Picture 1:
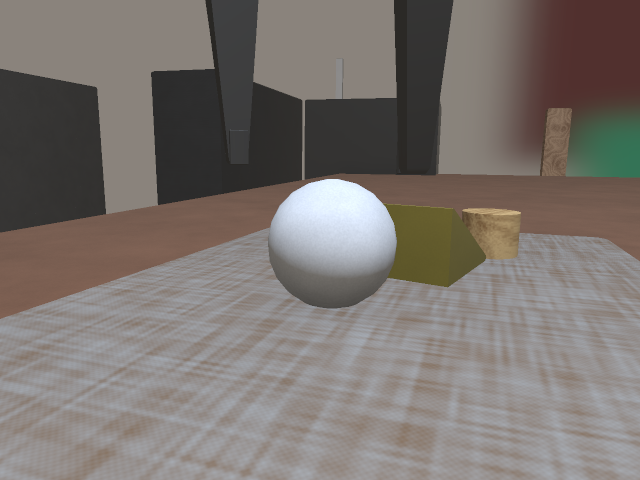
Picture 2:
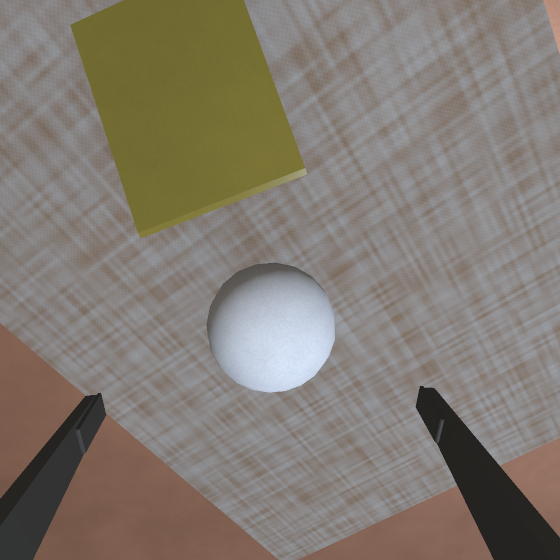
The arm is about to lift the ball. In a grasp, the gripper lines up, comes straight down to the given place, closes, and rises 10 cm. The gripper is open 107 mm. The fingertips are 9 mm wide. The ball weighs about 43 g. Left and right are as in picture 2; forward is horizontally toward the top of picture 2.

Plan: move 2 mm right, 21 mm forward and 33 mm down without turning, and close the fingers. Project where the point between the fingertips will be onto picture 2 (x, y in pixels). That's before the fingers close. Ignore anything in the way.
(266, 302)

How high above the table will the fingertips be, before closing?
23 mm

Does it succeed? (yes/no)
yes

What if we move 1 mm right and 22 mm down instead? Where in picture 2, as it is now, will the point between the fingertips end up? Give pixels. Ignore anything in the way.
(265, 360)

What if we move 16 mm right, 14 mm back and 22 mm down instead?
(301, 387)

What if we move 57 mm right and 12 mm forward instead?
(433, 365)

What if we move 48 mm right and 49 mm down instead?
(365, 324)

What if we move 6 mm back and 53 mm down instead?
(263, 333)

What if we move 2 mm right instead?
(269, 399)
